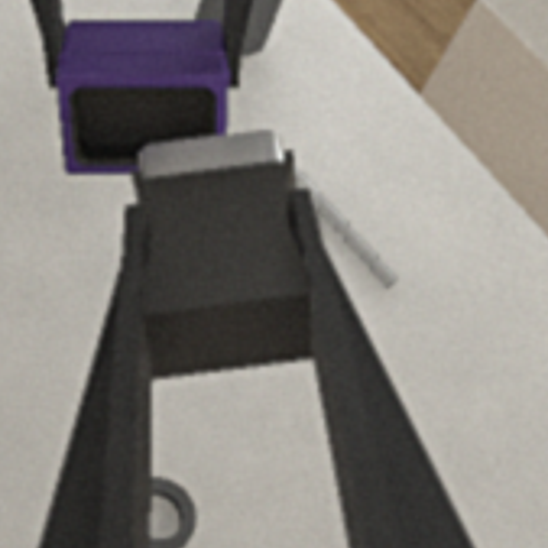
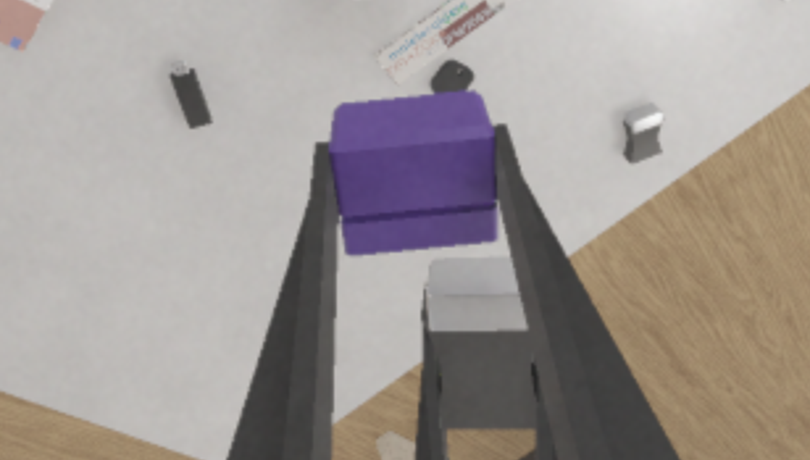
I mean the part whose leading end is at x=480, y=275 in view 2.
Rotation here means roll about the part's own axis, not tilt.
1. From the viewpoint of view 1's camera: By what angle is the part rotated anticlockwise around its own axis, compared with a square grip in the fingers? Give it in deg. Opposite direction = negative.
3

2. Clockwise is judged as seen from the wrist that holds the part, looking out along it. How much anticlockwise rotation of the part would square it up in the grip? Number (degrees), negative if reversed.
-3

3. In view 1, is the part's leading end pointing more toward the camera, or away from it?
away

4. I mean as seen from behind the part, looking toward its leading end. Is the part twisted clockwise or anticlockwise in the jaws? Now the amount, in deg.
anticlockwise, 3 degrees
